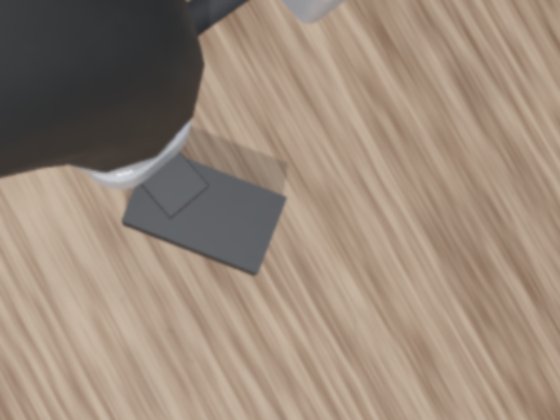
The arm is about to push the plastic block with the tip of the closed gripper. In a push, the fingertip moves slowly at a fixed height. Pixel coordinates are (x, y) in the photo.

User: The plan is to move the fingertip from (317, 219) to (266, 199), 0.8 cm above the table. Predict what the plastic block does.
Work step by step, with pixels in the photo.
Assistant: In the photo, it goes mostly left.
The center of mass is at (203, 211).
The push's line passes above the center of mass.
Pushing left, above the center of mass, turns it counterclockwise.
Answer: It slides, and turns counterclockwise by about 15° (seen from above).
